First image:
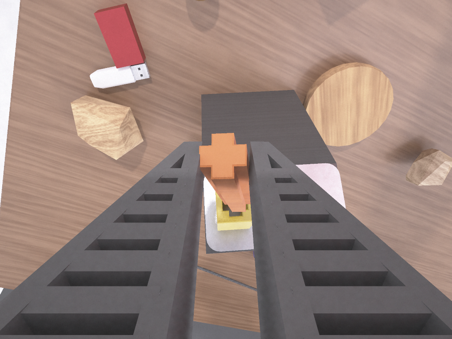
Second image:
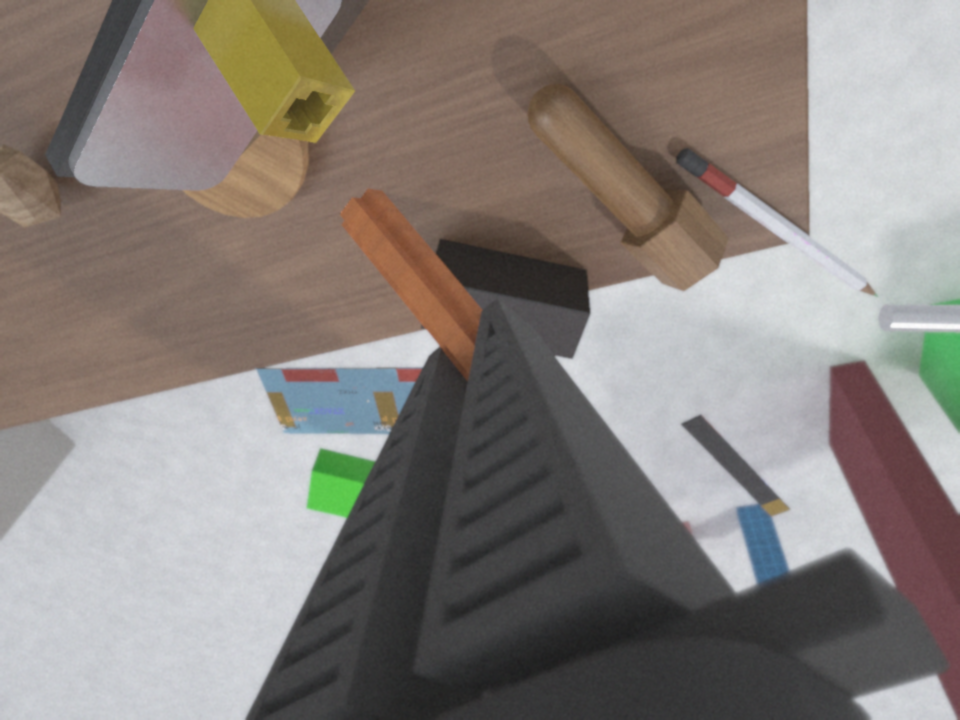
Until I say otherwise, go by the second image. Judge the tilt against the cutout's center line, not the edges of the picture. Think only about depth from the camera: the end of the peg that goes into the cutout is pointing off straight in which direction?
Away from the camera

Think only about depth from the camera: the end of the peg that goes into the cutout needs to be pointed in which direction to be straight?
Toward the camera

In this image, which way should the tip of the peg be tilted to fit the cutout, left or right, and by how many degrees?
Right, 6 degrees

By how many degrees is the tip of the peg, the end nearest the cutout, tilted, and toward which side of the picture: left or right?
6° to the left

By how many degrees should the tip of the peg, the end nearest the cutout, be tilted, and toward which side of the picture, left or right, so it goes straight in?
6° to the right

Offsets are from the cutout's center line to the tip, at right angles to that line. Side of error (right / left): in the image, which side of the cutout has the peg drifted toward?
Left

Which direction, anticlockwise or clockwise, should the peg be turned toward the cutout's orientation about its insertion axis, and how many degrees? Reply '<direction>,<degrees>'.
anticlockwise,4

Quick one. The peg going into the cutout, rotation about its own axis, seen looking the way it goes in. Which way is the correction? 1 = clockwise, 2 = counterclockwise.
2

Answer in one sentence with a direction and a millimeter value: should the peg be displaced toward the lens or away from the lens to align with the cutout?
It should be displaced 2 mm away from the lens.

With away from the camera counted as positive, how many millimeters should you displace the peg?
2 mm
